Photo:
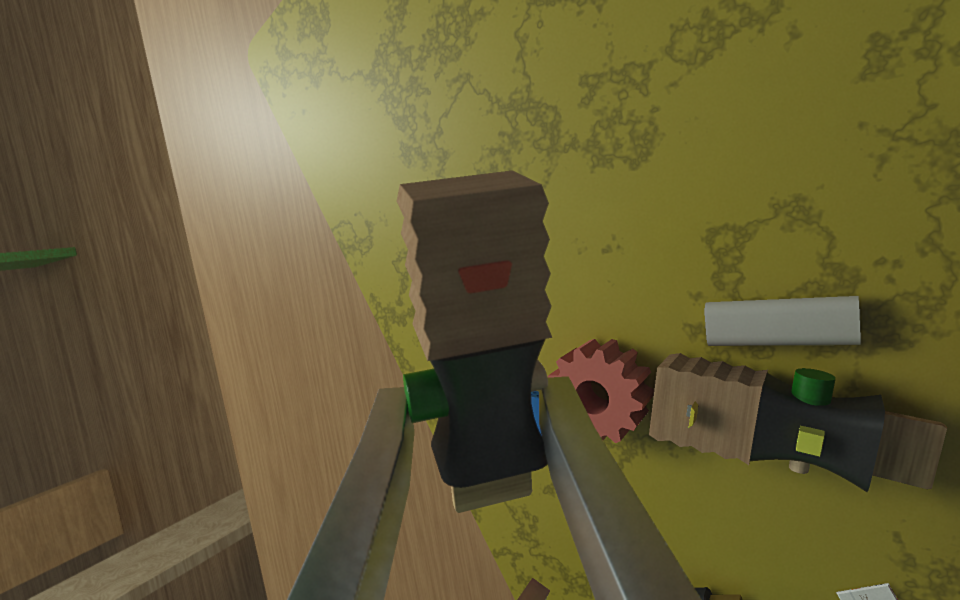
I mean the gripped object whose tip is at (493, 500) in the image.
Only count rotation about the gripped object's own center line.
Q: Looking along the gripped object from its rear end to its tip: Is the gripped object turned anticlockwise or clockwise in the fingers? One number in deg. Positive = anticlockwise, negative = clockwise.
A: 13

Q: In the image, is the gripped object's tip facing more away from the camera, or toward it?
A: Away

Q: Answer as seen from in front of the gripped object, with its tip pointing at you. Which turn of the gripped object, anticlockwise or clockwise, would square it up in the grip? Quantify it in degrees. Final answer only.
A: 13° anticlockwise

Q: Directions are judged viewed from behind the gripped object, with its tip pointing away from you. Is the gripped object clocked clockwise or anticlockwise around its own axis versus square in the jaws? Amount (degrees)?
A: 13° anticlockwise
